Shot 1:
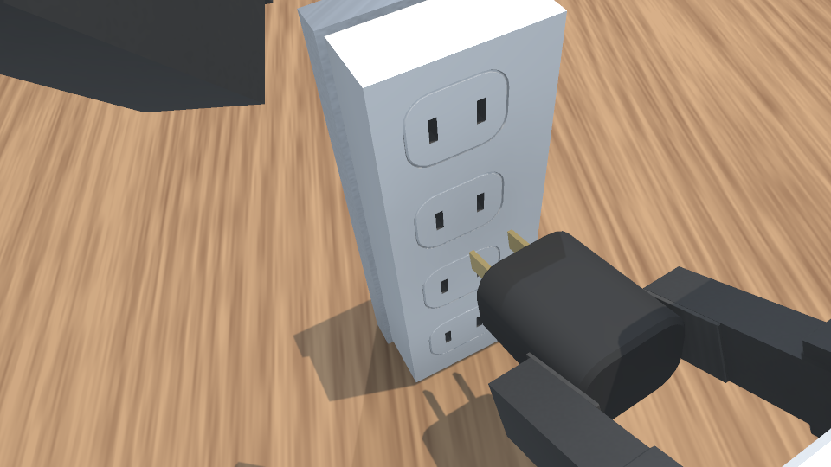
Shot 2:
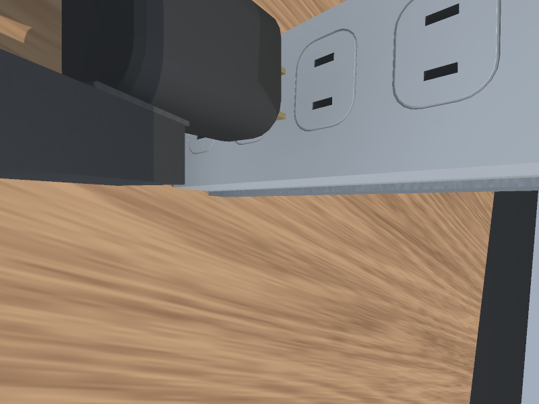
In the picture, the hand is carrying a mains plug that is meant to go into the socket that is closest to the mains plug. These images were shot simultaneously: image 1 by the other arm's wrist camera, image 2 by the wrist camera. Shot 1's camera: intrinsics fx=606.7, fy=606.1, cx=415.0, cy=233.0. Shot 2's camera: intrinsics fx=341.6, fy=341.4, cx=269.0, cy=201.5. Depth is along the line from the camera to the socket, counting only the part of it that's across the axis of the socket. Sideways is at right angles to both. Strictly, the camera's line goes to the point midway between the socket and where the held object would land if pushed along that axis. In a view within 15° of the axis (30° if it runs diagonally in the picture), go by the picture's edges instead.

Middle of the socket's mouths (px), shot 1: (460, 211)
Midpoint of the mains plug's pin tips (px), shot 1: (491, 248)
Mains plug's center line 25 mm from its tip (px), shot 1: (548, 300)
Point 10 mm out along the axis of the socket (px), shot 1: (479, 236)
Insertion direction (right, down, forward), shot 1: [-0.45, -0.68, 0.58]
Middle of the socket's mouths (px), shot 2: (322, 81)
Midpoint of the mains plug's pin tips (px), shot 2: (277, 96)
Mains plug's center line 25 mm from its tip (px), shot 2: (217, 68)
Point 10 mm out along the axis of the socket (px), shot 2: (299, 70)
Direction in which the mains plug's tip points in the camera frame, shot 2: [0.56, 0.00, 0.83]
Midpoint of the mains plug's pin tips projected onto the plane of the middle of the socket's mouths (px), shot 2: (297, 104)
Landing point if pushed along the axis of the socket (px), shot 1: (474, 226)

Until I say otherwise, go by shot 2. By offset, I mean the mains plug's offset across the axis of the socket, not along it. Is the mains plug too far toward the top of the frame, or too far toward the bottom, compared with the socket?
Too far toward the bottom

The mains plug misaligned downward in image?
Yes

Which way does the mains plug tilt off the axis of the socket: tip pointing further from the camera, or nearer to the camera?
Further

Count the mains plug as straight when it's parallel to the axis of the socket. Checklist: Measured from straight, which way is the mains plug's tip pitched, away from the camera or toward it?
The tip is pitched 13° away from the camera.

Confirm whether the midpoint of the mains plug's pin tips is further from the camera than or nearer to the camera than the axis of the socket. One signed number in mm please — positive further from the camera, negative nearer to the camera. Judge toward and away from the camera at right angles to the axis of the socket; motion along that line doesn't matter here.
6

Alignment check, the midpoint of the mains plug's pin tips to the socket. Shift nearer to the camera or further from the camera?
Nearer

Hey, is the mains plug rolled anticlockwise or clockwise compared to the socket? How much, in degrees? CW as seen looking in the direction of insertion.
0°

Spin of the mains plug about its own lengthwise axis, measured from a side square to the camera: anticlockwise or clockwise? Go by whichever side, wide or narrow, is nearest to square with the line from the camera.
Anticlockwise

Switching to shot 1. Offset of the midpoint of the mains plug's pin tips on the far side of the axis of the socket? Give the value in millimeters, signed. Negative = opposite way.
11

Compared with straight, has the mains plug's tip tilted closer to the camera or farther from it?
Farther from the camera.
